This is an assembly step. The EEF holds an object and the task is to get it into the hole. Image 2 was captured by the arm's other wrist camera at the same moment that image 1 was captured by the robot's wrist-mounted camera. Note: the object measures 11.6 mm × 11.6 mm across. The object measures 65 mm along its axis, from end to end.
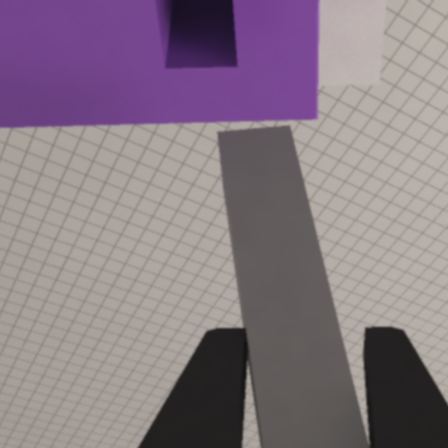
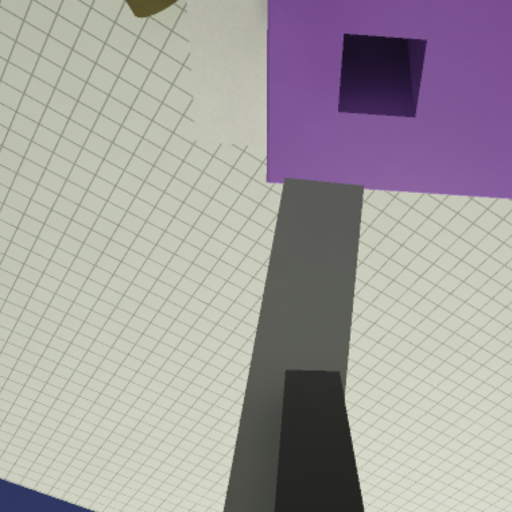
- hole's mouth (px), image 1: [197, 33]
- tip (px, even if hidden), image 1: [255, 155]
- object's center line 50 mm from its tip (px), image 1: [304, 414]
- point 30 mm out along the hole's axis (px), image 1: [191, 130]
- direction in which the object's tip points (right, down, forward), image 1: [-0.19, -0.76, 0.62]
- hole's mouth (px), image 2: [380, 77]
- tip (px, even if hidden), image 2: [322, 210]
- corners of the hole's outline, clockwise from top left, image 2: [343, 33], [427, 39], [415, 117], [337, 112]
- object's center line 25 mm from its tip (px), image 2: [305, 335]
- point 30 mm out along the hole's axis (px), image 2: [386, 180]
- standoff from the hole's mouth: 25 mm
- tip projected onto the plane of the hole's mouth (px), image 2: [326, 125]
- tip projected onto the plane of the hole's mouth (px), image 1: [252, 75]
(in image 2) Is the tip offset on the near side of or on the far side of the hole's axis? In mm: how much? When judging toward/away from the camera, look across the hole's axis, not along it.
far side, 8 mm
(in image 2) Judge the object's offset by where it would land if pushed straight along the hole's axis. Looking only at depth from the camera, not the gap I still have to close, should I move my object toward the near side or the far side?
Toward the near side.
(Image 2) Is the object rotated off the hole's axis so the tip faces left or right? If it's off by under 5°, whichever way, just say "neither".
neither
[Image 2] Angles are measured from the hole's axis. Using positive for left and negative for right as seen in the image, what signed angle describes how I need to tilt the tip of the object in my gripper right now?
4°
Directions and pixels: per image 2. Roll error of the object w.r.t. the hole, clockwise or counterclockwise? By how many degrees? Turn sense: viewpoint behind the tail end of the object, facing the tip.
0°
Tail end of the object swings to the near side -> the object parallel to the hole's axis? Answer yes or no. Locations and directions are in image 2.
yes
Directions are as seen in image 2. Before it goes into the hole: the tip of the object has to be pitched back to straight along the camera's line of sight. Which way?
Away from the lens
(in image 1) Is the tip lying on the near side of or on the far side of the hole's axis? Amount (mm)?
far side, 8 mm
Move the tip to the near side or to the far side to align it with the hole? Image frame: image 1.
near side
